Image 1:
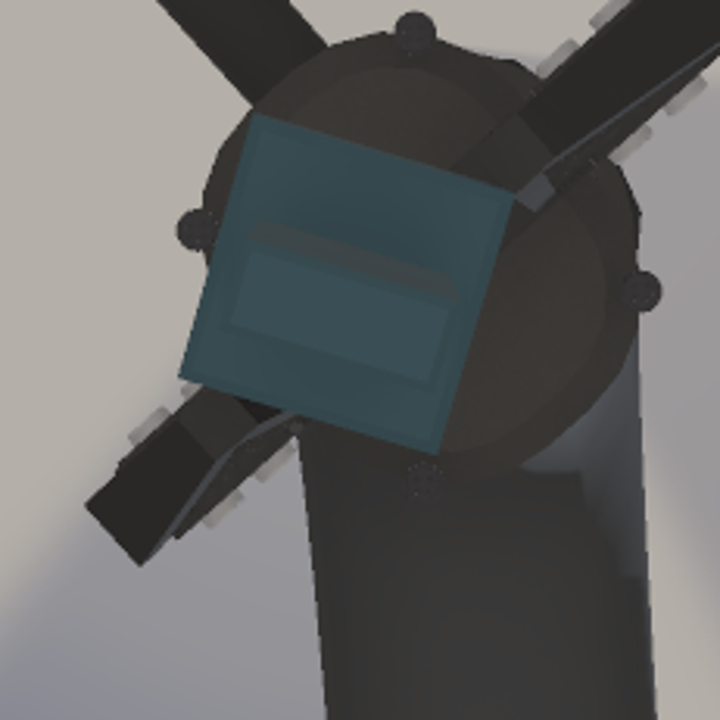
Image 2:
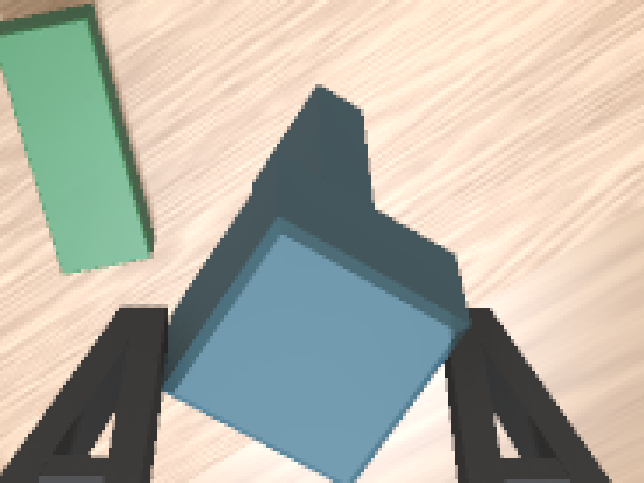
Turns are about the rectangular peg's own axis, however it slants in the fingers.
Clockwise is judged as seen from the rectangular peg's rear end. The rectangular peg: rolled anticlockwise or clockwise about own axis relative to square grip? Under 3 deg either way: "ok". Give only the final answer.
Clockwise
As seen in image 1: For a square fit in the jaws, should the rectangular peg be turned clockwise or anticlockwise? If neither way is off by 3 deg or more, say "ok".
Clockwise
